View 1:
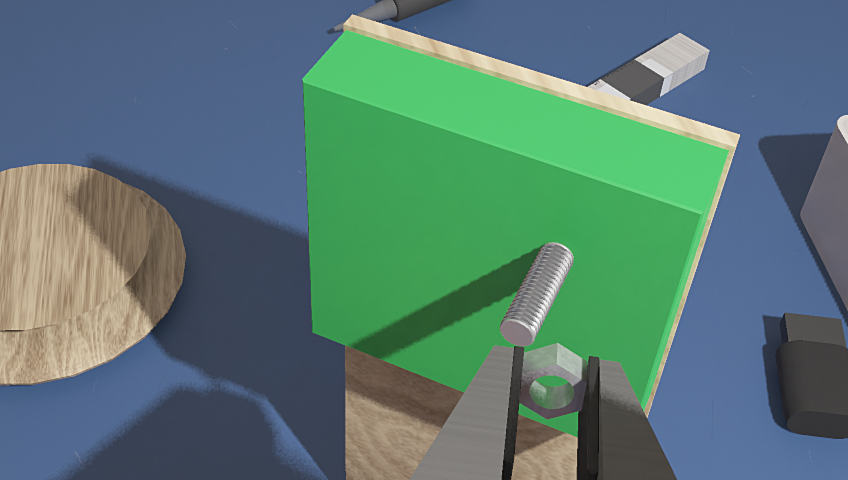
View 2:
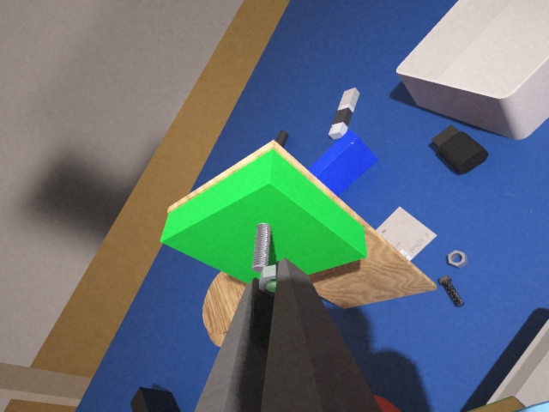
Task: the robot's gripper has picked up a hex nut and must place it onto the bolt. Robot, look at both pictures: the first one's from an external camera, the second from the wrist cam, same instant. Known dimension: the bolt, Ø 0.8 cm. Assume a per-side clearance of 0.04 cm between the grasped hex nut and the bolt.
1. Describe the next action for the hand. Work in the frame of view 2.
Tilt the hex nut's back end 3° left and 19° away from the camera, pivoting on its leading end. Move the hex nut 7 mm left and 7 mm away from the camera. Then guide it straight on.
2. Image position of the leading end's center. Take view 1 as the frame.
[553, 370]
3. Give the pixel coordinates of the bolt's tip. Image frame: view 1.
[516, 333]
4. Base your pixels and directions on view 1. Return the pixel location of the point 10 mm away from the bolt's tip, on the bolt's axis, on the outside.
[498, 368]
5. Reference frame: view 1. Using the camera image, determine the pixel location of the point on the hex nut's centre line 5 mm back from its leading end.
[552, 386]
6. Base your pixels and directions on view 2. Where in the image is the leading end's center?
[274, 274]
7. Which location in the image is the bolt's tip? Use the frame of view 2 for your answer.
[259, 269]
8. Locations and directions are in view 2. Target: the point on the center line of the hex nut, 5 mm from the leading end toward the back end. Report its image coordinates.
[274, 282]
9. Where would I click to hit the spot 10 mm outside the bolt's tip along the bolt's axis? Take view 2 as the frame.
[257, 288]
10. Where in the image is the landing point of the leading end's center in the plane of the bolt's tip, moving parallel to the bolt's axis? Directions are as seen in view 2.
[275, 264]
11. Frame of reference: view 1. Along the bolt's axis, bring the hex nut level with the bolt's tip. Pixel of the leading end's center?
[561, 351]
